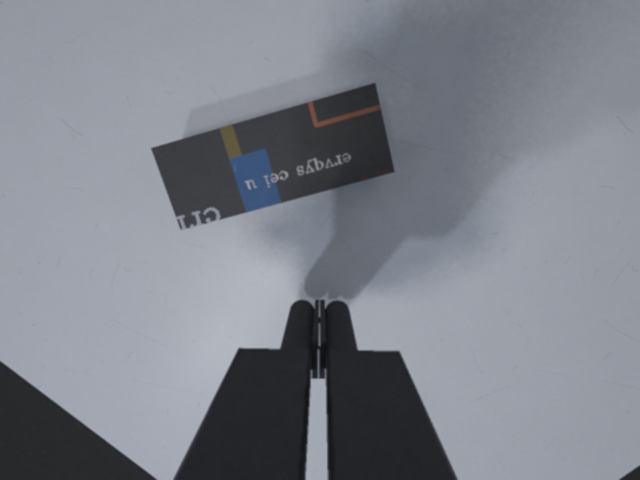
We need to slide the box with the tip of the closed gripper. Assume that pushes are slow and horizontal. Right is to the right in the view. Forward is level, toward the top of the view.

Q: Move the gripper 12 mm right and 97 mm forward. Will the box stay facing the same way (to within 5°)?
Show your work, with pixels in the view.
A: The push goes from (319, 313) to (345, 115).
In the view, it goes mostly up.
The center of mass is at (277, 161).
The push's line passes right of the center of mass.
Pushing up, right of the center of mass, turns it counterclockwise.
Answer: No.

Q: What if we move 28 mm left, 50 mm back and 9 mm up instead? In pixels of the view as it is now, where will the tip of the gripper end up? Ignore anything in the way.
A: (265, 409)
